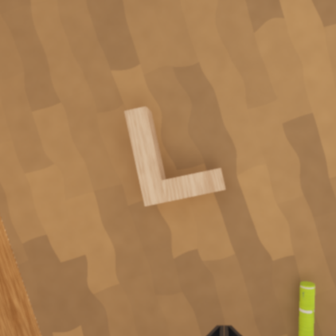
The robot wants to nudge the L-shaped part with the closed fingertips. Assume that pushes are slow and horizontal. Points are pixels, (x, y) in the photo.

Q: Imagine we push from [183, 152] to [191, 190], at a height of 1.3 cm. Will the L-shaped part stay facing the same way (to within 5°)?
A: No.
